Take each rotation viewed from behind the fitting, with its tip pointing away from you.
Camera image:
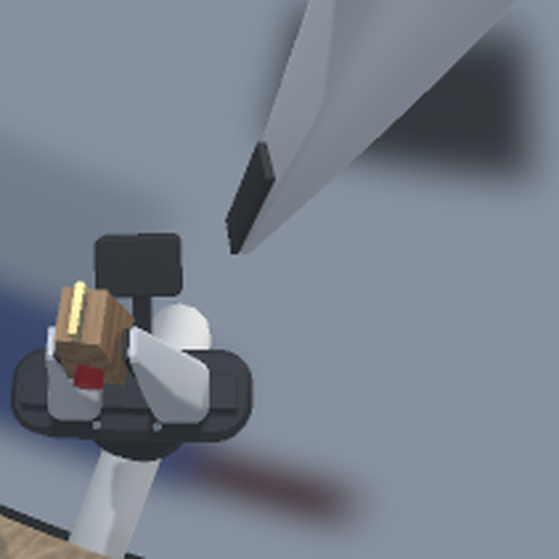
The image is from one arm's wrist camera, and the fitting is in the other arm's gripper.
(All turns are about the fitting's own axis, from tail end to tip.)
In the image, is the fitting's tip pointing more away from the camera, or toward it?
toward
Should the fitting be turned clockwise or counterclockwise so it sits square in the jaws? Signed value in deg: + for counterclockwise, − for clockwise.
-5.3
